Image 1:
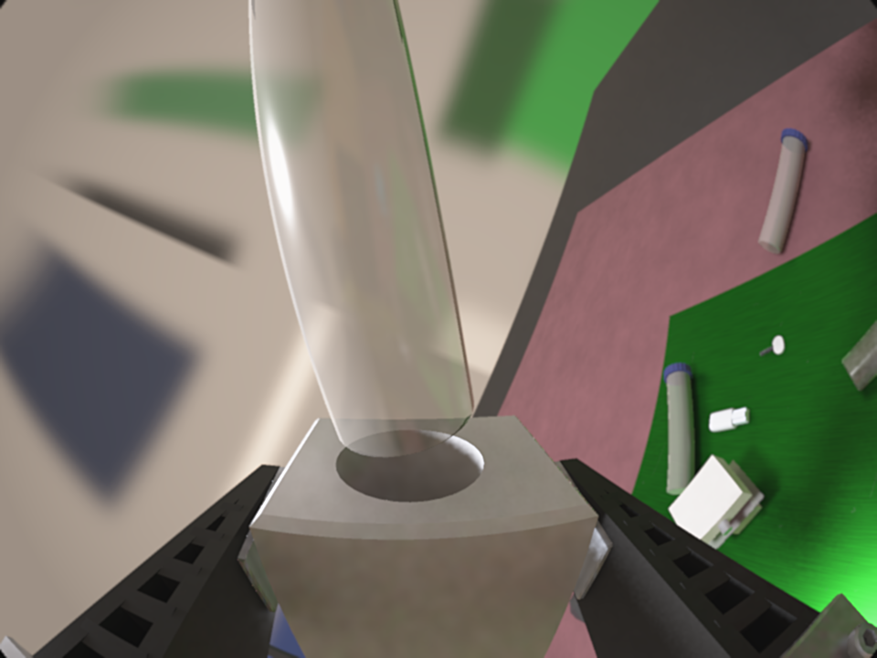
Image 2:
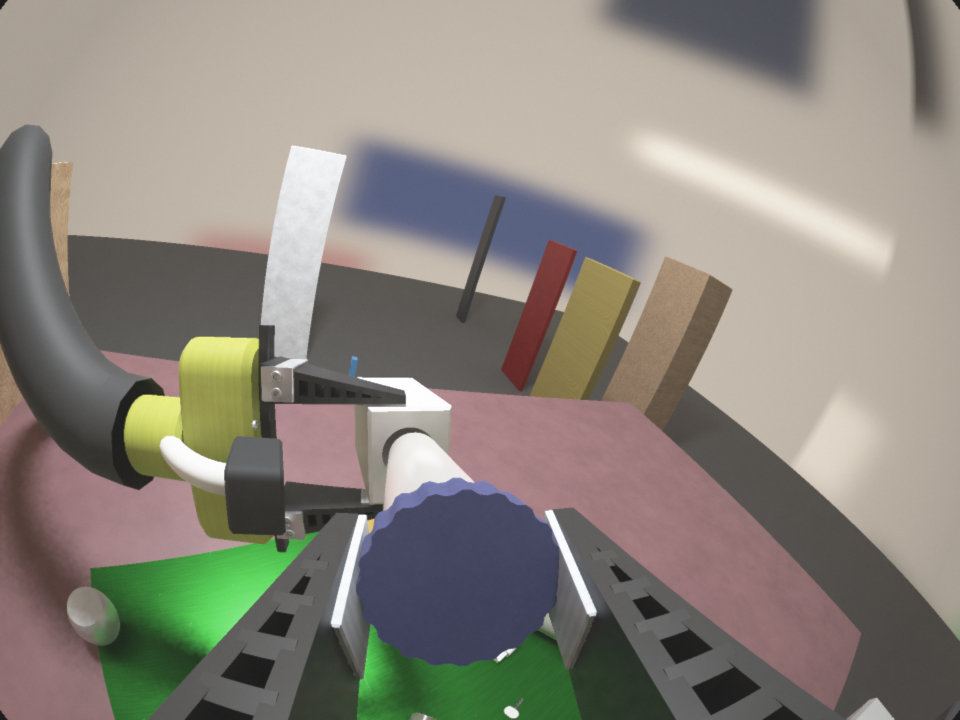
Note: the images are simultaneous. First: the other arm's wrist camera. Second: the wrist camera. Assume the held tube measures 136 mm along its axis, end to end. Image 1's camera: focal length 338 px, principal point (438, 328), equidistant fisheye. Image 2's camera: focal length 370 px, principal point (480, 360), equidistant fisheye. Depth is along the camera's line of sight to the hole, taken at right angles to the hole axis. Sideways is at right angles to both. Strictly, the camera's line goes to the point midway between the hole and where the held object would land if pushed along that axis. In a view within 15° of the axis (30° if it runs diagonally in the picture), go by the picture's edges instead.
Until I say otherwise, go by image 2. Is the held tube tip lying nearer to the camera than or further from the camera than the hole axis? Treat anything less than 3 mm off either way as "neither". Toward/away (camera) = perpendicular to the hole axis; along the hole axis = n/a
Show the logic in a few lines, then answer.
Image 2: leading end at (414, 458), hole at (409, 453)
Image 1: leading end at (405, 415), hole at (409, 459)
Let g be the gap along the axis, d the offset away from image 2's camera, and s the offset to the right in image 2
s ≈ 1.1 mm
In image 2 it looks 3.6 mm out along the axis: 0.4 g + 0.92 d - 0.01 s = 3.6
In image 1 it looks 8.5 mm out along the axis: 0.87 g + 0.25 d + 0.42 s = 8.5
Solving: g = 9.3 mm, d = -0.1 mm
Final answer: neither
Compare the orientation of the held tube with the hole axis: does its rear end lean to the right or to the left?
left
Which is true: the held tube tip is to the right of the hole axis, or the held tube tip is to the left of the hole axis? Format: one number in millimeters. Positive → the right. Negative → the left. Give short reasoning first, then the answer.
Leading end at (414, 458), hole at (409, 453)
Gap along the axis ≈ 9.2 mm
Pushed straight in, it lands at (410, 452)
Its miss has a component of 2.0 px to the right
Scale that way ≈ 1.85 px/mm
Offset = 2.0 / 1.85 = 1.1 mm
Final answer: 1.1
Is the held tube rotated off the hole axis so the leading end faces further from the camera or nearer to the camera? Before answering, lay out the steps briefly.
If it were straight, the held tube would be seen about 25° from end-on
It's seen about 10° from end-on
Its rear end leans 25 - 10 = 15° nearer to the camera, so its leading end points further from the camera
Final answer: further
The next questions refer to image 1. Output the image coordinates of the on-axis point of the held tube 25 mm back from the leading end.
(373, 289)
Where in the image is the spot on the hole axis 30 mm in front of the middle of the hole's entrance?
(407, 308)
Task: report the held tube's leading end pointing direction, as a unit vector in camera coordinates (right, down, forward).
[0.18, 0.93, 0.31]
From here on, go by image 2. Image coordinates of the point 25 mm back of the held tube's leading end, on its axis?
(417, 467)
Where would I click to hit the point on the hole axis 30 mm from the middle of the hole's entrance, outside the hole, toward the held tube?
(423, 475)
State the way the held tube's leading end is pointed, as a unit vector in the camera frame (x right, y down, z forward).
[-0.23, 0.11, 0.97]
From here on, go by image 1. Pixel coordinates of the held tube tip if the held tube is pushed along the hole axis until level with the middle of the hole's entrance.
(406, 457)
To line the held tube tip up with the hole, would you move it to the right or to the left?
right
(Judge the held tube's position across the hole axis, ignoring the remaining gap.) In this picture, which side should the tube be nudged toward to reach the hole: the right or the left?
It should be nudged toward the right.
